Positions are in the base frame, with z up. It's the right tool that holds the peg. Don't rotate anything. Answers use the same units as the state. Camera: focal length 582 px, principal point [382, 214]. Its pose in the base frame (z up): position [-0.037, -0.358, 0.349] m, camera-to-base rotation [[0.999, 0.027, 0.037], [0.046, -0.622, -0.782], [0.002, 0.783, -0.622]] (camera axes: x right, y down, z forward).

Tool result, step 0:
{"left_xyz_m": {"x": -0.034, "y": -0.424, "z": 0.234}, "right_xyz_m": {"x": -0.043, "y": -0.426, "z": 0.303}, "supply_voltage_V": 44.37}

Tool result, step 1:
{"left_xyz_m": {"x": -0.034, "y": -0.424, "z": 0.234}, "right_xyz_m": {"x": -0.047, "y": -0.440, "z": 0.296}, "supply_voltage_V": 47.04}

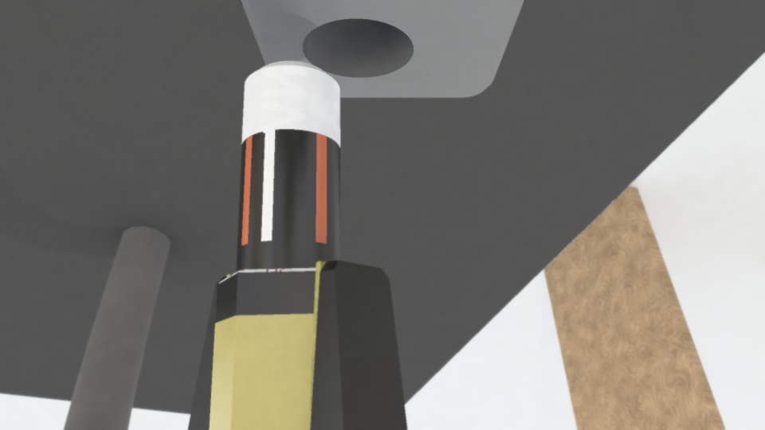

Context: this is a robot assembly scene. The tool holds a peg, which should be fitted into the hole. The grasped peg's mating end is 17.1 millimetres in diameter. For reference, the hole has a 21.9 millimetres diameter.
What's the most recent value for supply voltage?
47.04 V
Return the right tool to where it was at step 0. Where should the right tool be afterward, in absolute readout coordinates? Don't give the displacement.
{"x": -0.043, "y": -0.426, "z": 0.303}
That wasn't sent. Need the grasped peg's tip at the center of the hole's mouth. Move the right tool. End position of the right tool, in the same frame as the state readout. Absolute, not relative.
{"x": -0.035, "y": -0.441, "z": 0.285}
